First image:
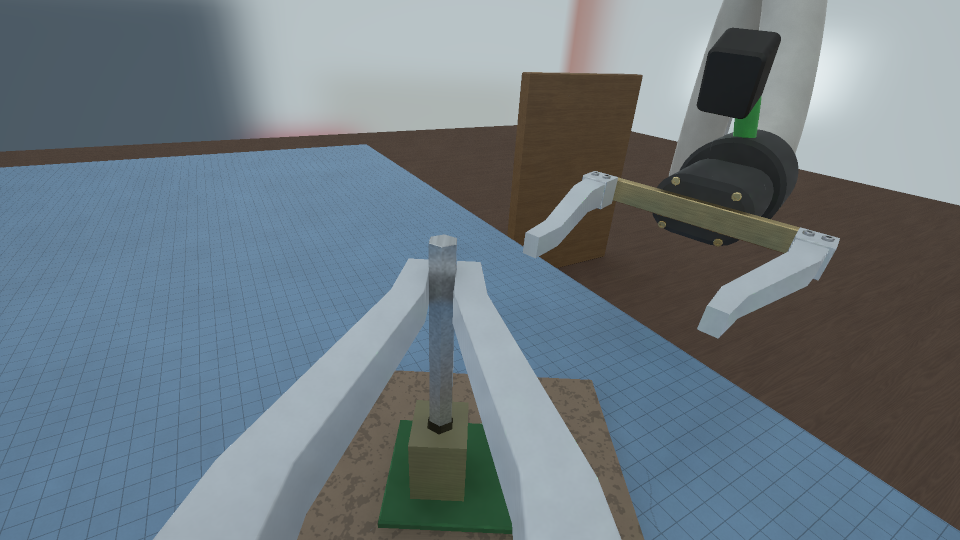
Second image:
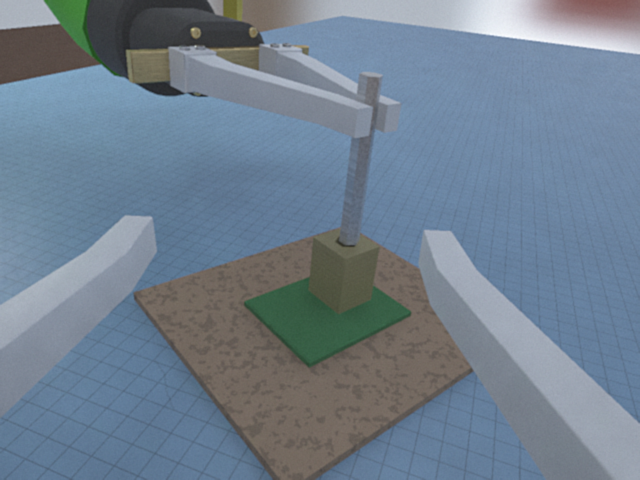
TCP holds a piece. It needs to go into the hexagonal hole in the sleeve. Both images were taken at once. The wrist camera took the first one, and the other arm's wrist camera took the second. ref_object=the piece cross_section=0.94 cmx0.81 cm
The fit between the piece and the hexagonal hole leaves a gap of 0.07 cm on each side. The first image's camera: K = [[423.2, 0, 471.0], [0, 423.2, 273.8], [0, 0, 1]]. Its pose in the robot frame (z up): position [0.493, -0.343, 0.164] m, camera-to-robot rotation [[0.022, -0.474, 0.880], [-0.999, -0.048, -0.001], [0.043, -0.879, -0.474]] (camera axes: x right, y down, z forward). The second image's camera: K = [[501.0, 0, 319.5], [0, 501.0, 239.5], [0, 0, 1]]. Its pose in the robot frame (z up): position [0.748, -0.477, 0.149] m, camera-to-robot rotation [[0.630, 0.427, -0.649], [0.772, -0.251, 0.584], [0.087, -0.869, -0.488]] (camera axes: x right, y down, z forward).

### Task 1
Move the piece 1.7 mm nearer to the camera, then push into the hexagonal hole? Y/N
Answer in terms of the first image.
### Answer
Yes. It's already straight, so go ahead.
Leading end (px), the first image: [440, 416]
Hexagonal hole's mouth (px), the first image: [440, 423]
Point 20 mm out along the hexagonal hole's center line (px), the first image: [440, 382]
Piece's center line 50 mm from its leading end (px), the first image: [442, 306]
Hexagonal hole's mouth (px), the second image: [346, 241]
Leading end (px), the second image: [349, 240]
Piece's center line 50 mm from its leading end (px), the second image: [363, 133]
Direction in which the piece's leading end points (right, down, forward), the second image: [-0.09, 0.87, 0.49]
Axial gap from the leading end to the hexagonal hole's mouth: 1.3 mm
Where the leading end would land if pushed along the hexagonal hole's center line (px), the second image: [348, 243]
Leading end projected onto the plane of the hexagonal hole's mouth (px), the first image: [440, 419]
